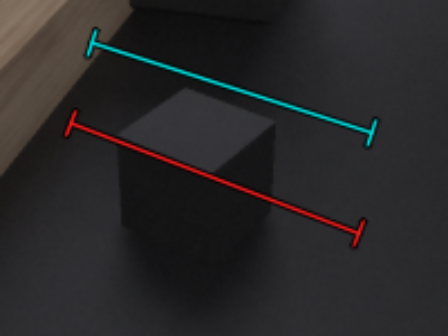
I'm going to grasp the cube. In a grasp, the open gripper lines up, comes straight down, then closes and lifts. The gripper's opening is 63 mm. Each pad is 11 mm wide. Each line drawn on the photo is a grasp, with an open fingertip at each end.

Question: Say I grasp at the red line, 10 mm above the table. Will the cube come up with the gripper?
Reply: Yes.
